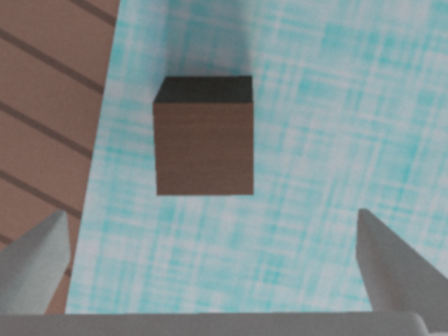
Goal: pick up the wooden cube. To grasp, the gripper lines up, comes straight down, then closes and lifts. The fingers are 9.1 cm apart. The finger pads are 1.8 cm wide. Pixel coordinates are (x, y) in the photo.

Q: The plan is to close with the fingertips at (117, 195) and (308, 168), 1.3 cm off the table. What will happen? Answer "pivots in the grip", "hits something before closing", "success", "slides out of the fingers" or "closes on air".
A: slides out of the fingers
